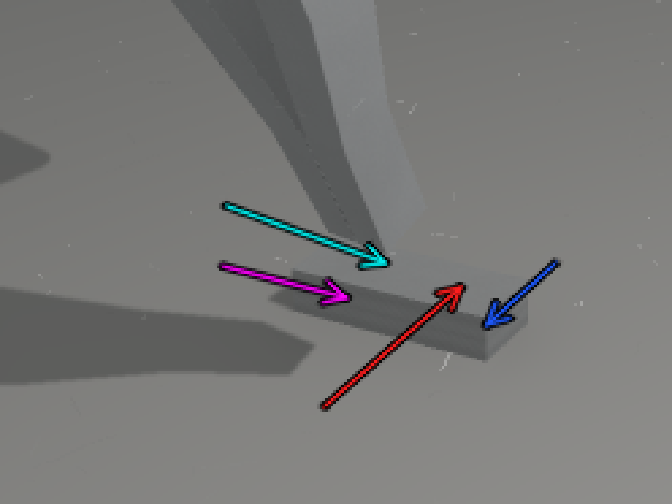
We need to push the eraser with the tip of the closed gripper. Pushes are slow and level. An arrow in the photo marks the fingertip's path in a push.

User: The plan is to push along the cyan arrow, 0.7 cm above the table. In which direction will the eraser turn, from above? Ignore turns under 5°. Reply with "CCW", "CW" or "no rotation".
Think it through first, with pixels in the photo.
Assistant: The push goes from (226, 205) to (385, 262).
In the photo, it goes mostly right.
The center of mass is at (409, 295). Projected to the push's height, it's at (409, 289).
The push's line passes above the center of mass.
Pushing right, above the center of mass, turns it clockwise.
Answer: CW
